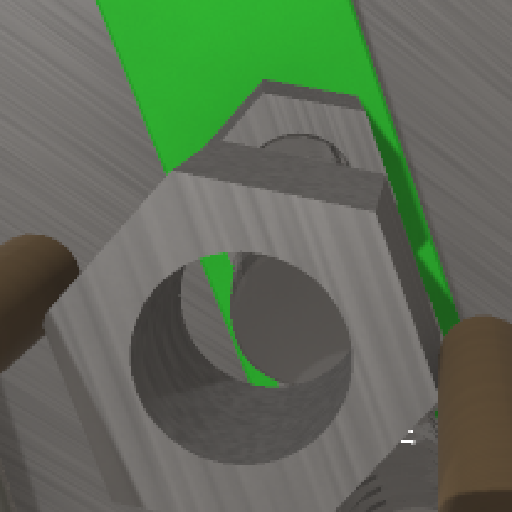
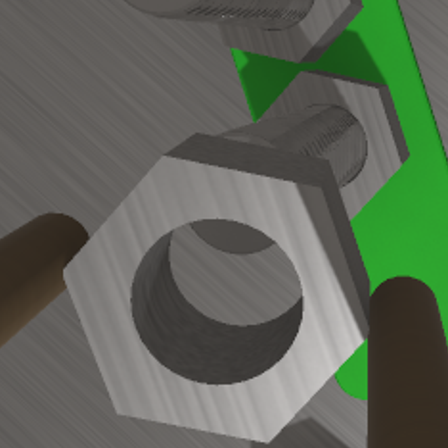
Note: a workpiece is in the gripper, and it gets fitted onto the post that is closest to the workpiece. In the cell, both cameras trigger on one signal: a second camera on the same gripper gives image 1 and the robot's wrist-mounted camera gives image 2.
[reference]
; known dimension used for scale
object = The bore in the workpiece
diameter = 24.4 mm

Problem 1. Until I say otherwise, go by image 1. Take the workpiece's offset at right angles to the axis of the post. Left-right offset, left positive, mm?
5 mm
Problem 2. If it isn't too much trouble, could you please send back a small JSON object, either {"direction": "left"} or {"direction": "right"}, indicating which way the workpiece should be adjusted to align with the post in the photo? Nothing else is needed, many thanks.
{"direction": "right"}
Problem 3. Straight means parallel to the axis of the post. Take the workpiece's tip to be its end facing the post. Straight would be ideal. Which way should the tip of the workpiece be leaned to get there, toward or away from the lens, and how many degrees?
Toward the lens, 3°
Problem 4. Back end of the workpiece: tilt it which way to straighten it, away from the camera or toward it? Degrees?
Away from the camera, 3°
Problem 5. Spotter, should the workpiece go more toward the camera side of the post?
No
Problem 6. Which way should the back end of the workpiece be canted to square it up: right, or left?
It should be canted right.
